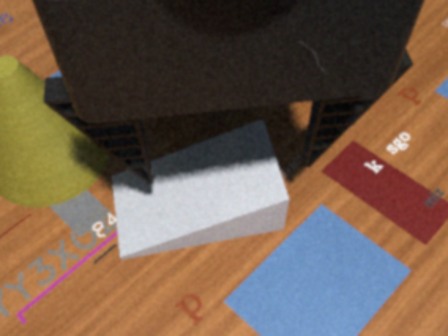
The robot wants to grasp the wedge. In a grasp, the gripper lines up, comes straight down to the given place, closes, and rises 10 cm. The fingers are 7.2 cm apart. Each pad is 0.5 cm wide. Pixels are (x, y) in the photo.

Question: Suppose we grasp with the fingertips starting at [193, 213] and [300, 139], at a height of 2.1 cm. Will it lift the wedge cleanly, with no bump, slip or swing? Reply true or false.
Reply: false
